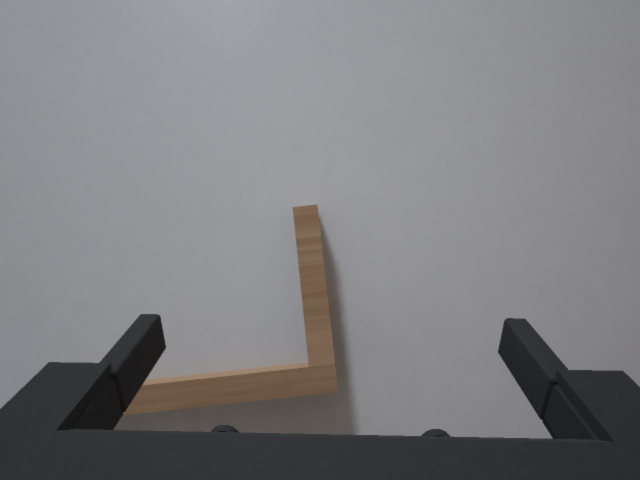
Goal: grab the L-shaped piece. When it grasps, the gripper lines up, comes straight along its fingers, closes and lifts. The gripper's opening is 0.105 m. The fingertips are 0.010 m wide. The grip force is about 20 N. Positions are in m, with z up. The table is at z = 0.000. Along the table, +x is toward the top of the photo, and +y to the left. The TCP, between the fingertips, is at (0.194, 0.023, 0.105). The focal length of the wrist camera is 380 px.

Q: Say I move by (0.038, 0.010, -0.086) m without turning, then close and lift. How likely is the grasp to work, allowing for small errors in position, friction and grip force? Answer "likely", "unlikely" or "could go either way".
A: could go either way

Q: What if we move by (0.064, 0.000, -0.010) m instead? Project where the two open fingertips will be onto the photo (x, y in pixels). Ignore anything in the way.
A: (186, 151) and (475, 151)

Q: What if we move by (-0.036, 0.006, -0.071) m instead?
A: (210, 394) and (427, 397)

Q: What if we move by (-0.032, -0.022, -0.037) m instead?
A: (254, 406) and (522, 411)

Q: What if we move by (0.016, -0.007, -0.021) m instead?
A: (208, 282) and (491, 284)

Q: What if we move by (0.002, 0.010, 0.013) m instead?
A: (108, 329) and (484, 334)

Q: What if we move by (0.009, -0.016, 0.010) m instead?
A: (203, 301) and (569, 305)

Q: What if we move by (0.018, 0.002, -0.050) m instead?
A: (210, 280) and (443, 282)
